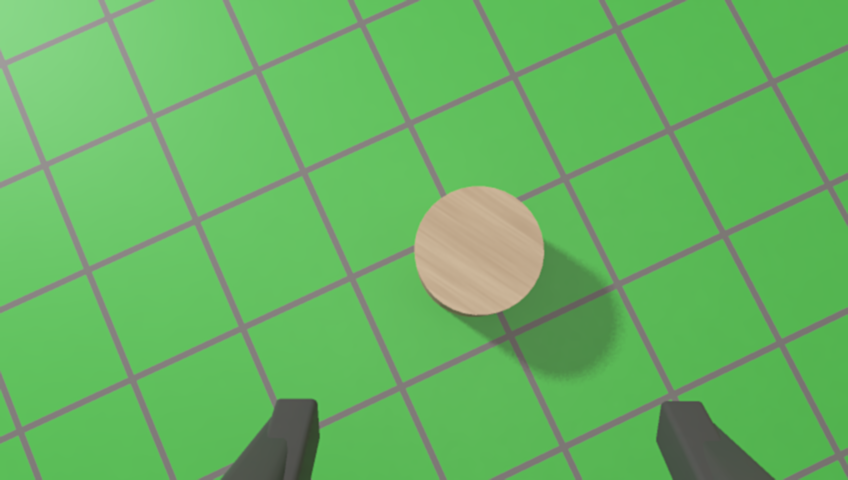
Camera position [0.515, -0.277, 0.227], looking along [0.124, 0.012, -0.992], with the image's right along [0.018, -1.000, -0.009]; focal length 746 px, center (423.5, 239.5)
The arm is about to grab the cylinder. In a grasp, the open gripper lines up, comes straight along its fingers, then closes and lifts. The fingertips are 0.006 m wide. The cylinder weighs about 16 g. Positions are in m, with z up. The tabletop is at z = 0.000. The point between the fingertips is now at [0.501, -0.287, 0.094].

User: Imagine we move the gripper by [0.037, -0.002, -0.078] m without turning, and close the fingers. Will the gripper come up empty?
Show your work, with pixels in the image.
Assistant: Open fingertips: [373, 254] and [580, 254]
Their height above the table: 0.016 m
Way in: clear.
The fingers overlap it by 0.016 m from their tips.
Width at the pads: 0.034 m
Once gripped, the pads press on it head-on.
Weight: about 16 g
Center of mass: [475, 255]
The pads can hold that.
Answer: No.
